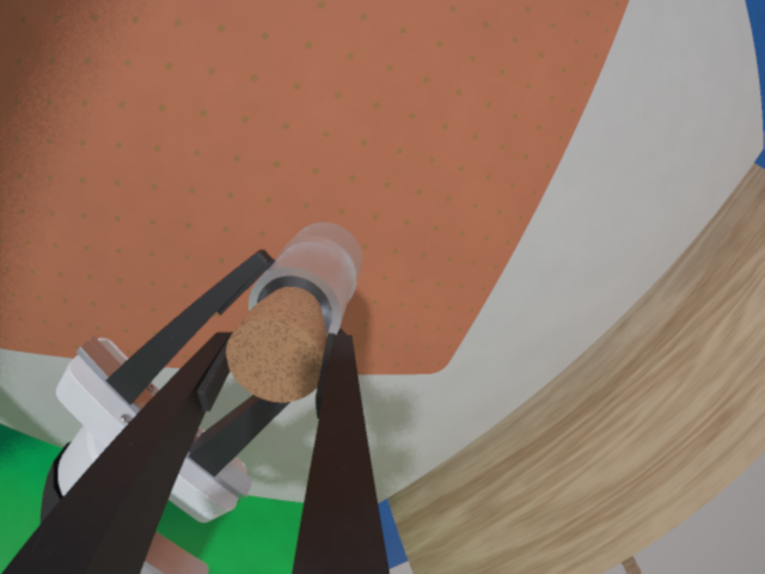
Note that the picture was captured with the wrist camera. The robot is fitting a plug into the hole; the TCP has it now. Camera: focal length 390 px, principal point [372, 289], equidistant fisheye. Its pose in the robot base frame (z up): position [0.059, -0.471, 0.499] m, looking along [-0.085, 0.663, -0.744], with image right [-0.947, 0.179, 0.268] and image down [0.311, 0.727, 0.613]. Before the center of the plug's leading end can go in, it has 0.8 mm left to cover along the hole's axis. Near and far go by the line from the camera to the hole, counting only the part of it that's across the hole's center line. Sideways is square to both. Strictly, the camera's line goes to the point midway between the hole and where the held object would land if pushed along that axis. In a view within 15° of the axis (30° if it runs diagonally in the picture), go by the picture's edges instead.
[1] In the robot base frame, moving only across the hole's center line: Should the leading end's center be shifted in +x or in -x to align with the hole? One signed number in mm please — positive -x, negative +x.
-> 0.0
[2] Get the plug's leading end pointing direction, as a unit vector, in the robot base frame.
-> [-0.21, 0.31, -0.93]
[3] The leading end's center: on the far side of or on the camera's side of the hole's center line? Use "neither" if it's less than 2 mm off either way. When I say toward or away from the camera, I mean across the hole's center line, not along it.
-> neither
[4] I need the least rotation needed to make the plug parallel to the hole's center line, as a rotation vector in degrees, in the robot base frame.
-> [2, 3, 1]
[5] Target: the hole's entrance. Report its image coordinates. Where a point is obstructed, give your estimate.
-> [293, 312]
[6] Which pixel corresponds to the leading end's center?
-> [293, 314]
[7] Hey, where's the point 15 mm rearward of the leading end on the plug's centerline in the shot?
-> [284, 336]
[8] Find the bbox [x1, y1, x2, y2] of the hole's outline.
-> [256, 275, 332, 346]
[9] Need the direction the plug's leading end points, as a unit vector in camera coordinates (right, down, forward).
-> [0.00, -0.41, 0.91]
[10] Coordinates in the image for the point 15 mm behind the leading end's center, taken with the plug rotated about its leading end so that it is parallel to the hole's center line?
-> [281, 335]
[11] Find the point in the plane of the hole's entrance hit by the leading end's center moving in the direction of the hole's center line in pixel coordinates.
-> [293, 313]
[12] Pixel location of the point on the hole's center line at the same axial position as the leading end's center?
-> [293, 313]
